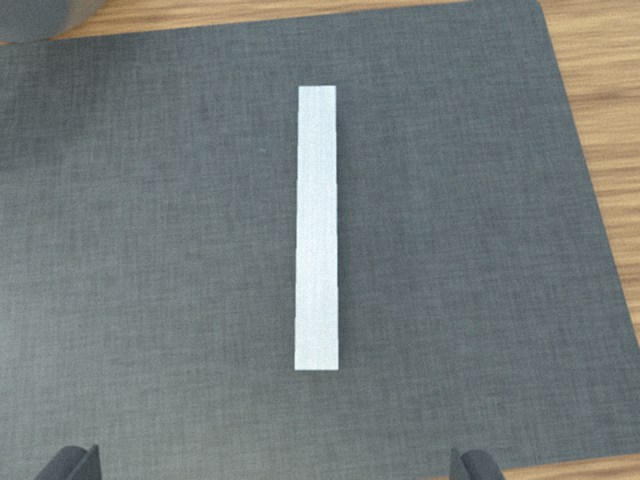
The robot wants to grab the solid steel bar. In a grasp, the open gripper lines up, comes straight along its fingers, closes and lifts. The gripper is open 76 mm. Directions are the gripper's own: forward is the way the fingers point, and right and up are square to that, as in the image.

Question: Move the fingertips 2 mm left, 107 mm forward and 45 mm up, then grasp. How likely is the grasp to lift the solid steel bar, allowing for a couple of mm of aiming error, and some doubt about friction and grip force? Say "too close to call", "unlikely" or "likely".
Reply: likely

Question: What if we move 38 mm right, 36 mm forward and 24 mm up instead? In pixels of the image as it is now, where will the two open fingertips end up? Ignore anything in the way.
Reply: (287, 313) and (547, 315)

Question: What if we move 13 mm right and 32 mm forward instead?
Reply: (203, 396) and (462, 398)

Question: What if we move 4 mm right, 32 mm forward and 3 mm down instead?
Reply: (174, 403) and (430, 405)

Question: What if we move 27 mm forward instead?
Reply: (152, 404) and (420, 406)
